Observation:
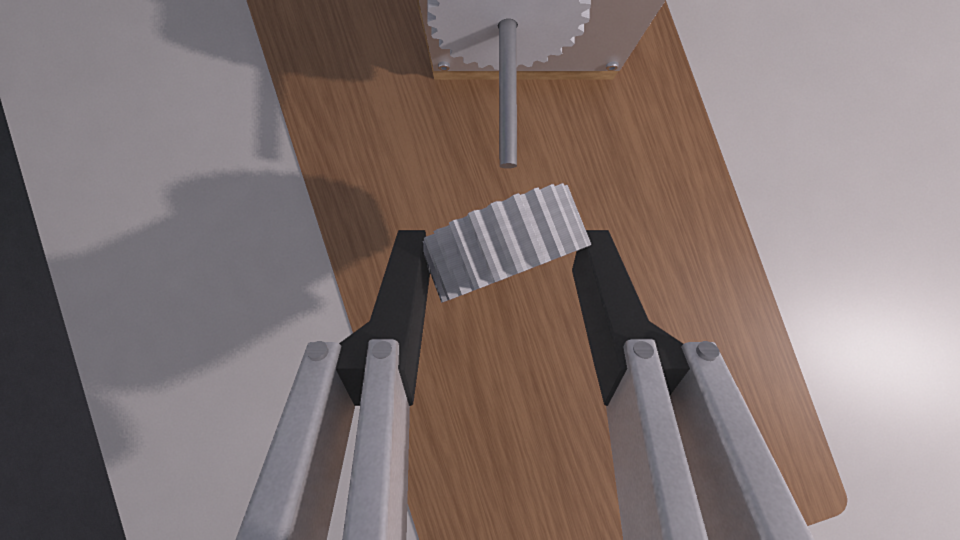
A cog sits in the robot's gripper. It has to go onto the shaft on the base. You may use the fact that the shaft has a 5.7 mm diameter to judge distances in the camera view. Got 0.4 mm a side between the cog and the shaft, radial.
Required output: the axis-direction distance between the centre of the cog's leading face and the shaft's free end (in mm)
16.1 mm
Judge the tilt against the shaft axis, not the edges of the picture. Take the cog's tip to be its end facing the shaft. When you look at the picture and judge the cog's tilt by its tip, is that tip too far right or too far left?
The tip is too far left.
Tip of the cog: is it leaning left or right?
Left.
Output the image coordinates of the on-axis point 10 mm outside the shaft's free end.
(508, 196)
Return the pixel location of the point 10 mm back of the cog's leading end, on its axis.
(504, 246)
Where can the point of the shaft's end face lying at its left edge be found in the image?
(499, 166)
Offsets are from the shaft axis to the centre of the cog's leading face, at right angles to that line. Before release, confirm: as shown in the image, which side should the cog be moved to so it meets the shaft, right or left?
Right
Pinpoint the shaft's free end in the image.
(508, 165)
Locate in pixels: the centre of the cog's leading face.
(493, 218)
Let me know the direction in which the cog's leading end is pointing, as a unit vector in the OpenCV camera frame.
[-0.36, -0.93, 0.04]
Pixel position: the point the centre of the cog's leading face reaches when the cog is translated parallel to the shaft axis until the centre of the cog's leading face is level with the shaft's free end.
(493, 170)
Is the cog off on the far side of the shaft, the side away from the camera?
Yes
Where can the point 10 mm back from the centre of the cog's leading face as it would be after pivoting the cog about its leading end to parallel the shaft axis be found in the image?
(493, 248)
